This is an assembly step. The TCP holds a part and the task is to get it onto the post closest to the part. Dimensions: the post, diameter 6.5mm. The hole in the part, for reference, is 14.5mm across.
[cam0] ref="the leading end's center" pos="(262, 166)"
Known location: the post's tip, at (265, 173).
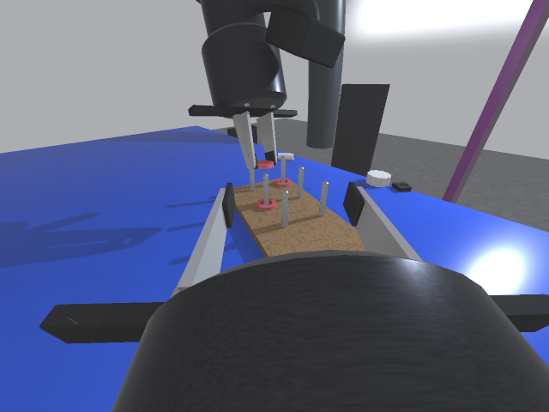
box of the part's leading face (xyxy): [251, 163, 273, 169]
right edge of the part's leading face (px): (273, 166)
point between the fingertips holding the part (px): (263, 167)
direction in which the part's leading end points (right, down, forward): [0.01, 0.91, 0.42]
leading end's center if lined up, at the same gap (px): (265, 164)
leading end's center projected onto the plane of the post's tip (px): (263, 175)
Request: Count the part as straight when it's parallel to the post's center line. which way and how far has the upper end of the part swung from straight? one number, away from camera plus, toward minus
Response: +6°
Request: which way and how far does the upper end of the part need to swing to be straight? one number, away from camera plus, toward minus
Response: -6°
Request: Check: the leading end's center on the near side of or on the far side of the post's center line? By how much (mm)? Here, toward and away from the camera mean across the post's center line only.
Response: Unclear from this view: probably between 8 mm to the near side and 5 mm to the far side. A closer look or another angle would help.
